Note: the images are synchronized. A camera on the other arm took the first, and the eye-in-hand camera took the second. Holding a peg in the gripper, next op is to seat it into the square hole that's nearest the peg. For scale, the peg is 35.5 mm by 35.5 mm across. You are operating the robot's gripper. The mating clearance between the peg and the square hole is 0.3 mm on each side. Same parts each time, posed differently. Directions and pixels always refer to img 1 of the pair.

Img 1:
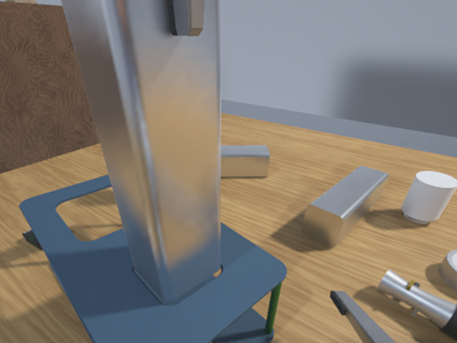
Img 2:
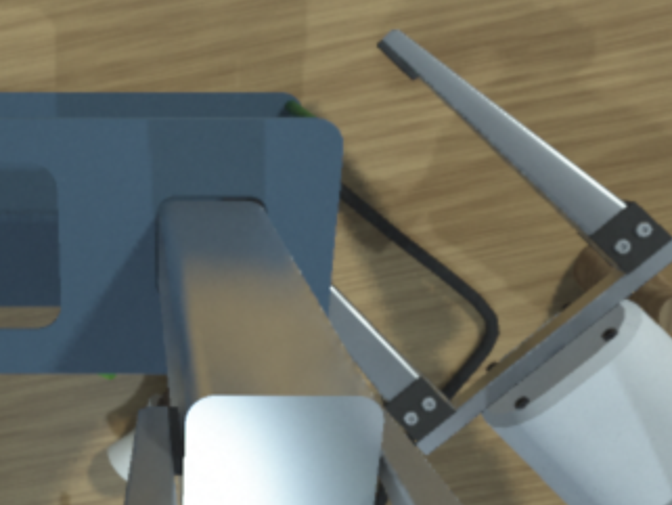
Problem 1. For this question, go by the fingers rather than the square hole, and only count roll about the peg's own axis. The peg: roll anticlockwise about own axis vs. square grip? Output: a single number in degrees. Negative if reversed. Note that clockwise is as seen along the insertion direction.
0
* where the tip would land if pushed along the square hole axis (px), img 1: (177, 267)
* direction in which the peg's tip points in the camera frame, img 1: [-0.01, 0.81, 0.59]

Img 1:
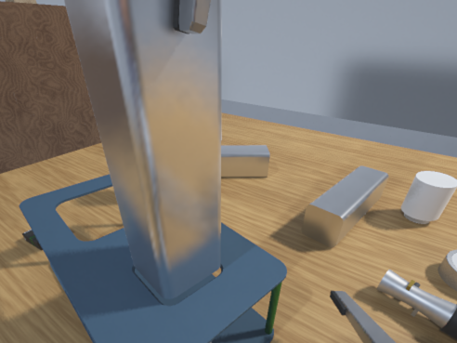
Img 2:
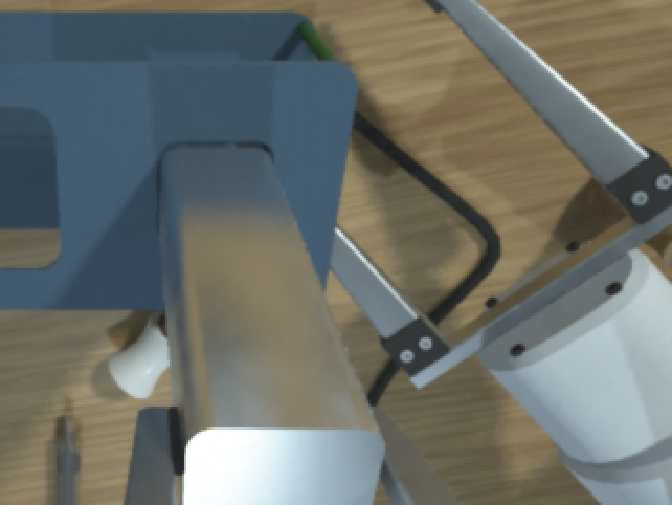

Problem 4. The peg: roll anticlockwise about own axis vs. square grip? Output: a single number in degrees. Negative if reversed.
0
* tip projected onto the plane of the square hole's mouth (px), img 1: (177, 267)
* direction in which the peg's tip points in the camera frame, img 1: [-0.02, 0.81, 0.58]

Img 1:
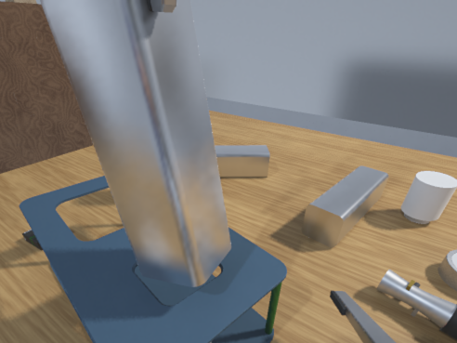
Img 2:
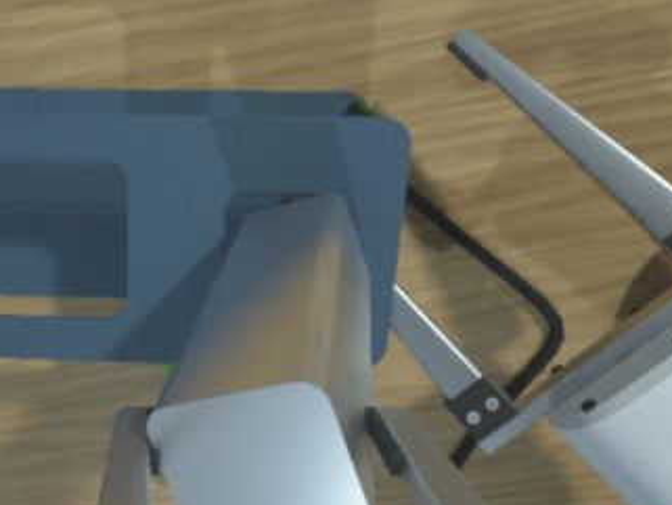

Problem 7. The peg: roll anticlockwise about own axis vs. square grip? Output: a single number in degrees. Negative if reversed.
+22
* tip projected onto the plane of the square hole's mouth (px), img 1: (189, 274)
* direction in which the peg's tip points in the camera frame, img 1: [0.15, 0.88, 0.45]

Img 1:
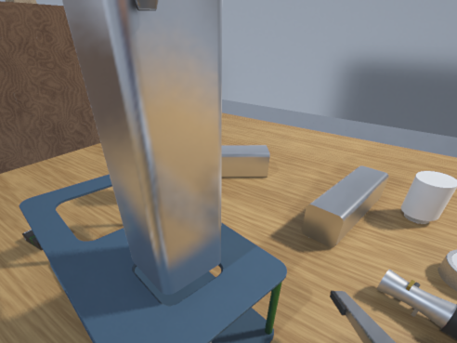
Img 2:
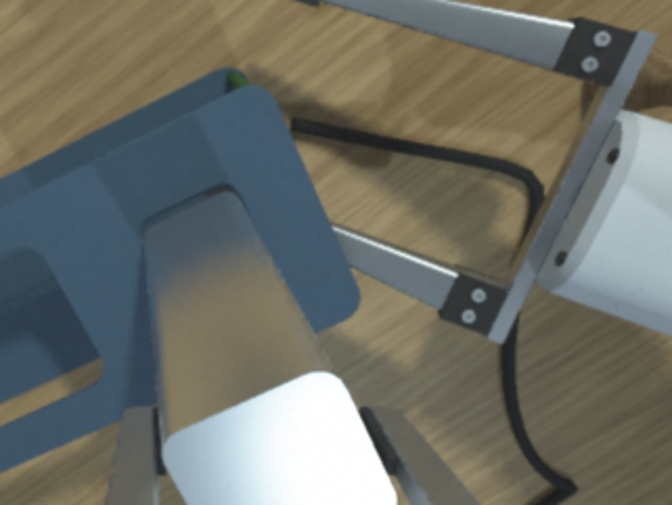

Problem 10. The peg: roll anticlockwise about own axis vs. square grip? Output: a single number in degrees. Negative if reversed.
+27
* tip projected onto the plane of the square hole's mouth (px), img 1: (178, 267)
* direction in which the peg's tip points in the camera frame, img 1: [-0.02, 0.81, 0.59]

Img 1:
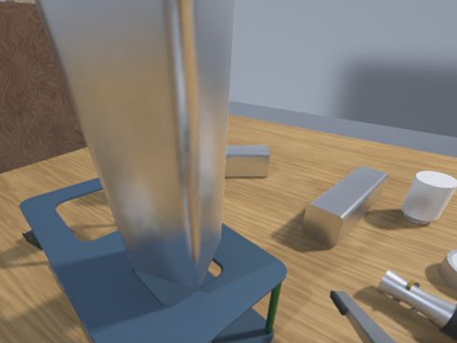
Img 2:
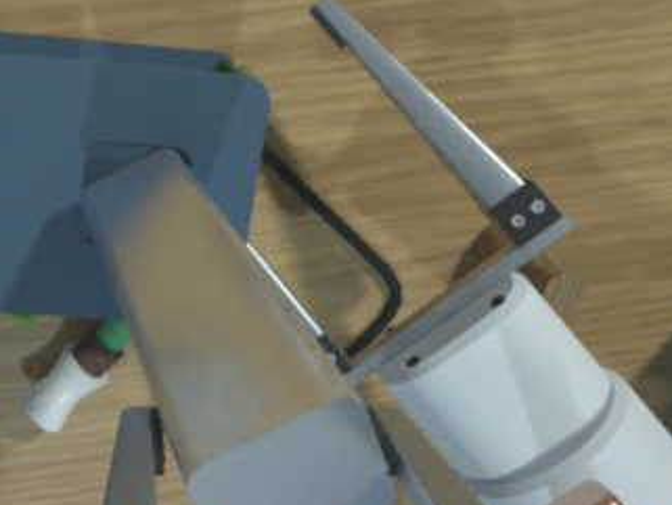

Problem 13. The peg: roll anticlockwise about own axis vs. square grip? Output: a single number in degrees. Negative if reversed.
+24
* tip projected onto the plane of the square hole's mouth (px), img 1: (181, 270)
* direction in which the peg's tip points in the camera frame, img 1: [-0.06, 0.68, 0.73]
